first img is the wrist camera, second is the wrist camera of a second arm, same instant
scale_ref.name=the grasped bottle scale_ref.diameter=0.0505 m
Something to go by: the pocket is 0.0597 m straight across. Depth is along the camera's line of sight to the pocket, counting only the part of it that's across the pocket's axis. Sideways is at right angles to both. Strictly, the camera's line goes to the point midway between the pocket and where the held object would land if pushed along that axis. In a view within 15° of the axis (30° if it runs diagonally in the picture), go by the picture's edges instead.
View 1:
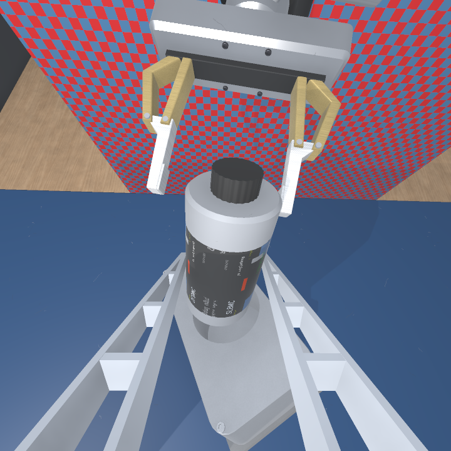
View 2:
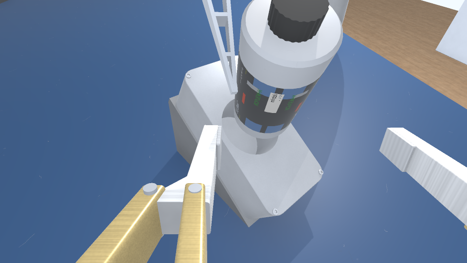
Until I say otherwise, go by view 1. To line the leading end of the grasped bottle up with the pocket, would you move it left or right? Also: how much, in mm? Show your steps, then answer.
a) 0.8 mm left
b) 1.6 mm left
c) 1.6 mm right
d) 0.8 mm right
Leading end at (218, 296), pocket at (225, 307)
Gap along the axis ≈ 21.0 mm
Pushed straight in, it lands at (224, 309)
Its miss has a component of 1.9 px left
Scale that way ≈ 1.17 px/mm
Offset = 1.9 / 1.17 = 1.6 mm
Final answer: c
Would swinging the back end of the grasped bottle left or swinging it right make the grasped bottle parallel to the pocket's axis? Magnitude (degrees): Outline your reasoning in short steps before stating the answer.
Leading end at (218, 296)
50 mm back along its center line: (224, 254)
If it were straight, that would be at (198, 255)
The difference has a component of 23.5 px right
At about 1.52 px/mm, that's 23.5 / 1.52 = 15.5 mm
Its back end leans asin(15.5 / 50) = 18° that way, so its leading end points left
Final answer: 18 degrees left
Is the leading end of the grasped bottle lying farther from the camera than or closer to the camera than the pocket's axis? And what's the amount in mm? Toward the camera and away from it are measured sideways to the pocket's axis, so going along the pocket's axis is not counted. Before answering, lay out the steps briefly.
View 1: leading end at (218, 296), pocket at (225, 307)
View 2: leading end at (262, 112), pocket at (251, 124)
Let g be the gap along the axis, d the offset away from view 1's camera, and s the offset to the right in view 1
s ≈ -1.6 mm
In view 1 it looks 9.9 mm out along the axis: 0.54 g + 0.84 d + 0.01 s = 9.9
In view 2 it looks 14.0 mm out along the axis: 0.59 g - 0.22 d - 0.77 s = 14.0
Solving: g = 21.0 mm, d = -1.7 mm
Final answer: 1.7 mm closer
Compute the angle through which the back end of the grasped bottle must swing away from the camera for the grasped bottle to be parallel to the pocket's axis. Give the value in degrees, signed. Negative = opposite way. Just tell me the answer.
+8
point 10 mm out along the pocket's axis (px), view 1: (222, 301)
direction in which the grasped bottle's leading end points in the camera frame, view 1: [-0.11, 0.76, 0.64]
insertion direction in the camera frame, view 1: [0.24, 0.75, 0.62]
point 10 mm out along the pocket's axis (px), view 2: (256, 119)
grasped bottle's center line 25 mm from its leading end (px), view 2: (267, 98)
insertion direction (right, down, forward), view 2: [-0.37, 0.38, 0.85]
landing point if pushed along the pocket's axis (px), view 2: (251, 122)
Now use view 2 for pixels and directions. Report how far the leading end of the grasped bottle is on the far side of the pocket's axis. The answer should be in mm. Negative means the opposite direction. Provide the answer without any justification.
+2.0
